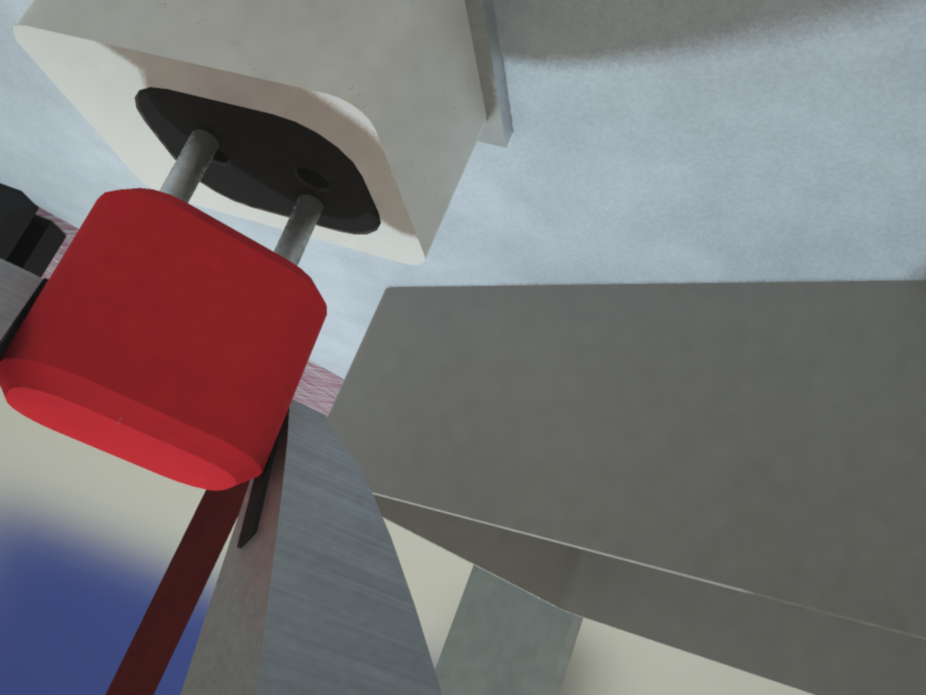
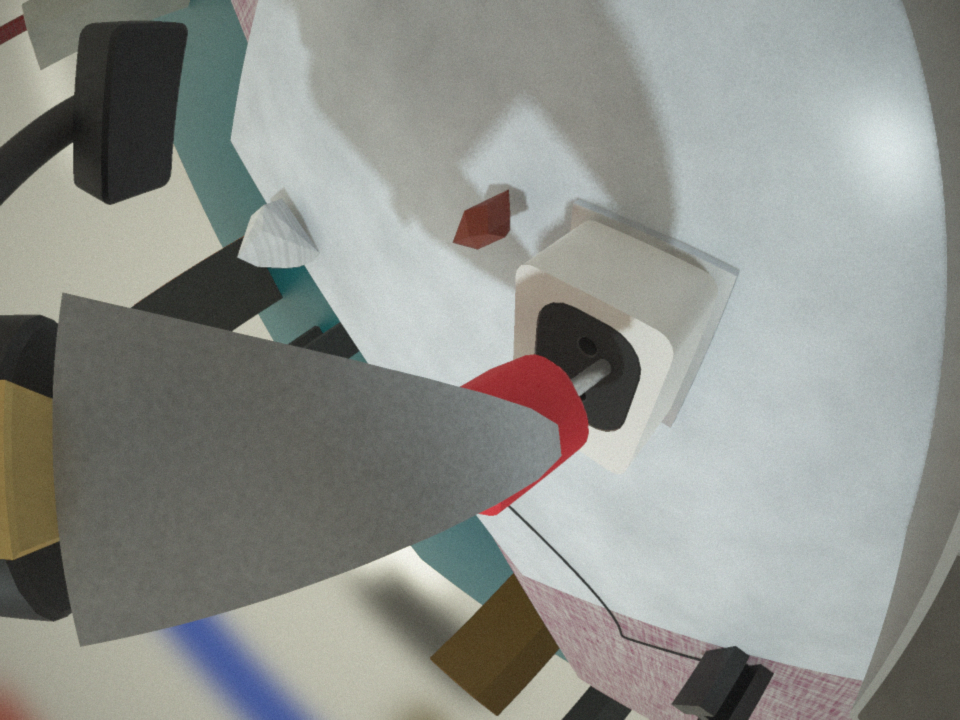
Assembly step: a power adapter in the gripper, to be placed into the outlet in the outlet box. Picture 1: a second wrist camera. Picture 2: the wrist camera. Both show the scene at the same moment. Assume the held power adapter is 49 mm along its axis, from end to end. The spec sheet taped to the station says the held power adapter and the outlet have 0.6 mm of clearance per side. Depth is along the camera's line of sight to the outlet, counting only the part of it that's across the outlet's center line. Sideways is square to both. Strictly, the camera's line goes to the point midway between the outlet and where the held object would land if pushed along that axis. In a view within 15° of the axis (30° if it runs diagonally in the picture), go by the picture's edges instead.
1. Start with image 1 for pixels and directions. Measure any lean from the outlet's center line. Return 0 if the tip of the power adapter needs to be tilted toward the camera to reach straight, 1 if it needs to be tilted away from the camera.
0
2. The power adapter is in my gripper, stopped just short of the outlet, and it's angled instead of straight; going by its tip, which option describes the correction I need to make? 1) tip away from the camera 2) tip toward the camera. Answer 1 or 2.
2
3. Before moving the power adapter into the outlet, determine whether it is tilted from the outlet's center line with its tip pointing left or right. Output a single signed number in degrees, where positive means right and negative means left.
-1
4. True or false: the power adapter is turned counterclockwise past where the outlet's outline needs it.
False
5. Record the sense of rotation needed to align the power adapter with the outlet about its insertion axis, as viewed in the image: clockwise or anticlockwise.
anticlockwise
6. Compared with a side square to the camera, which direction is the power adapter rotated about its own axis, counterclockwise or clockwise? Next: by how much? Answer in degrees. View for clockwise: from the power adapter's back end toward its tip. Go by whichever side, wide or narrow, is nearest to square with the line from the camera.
Clockwise, 6 deg
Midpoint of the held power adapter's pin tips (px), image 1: [260, 170]
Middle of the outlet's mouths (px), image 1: [260, 166]
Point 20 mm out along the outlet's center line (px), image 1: [204, 271]
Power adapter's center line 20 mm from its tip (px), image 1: [210, 270]
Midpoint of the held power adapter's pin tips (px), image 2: [581, 372]
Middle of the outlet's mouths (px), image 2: [581, 371]
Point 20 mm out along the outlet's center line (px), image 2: [536, 418]
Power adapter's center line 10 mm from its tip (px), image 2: [556, 389]
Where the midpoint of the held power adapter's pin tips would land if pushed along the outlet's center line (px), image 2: [582, 371]
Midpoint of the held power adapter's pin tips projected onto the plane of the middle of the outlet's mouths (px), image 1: [262, 167]
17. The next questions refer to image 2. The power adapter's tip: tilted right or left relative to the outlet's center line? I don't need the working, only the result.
Right
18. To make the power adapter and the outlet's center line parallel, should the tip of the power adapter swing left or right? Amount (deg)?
Left, 8 deg
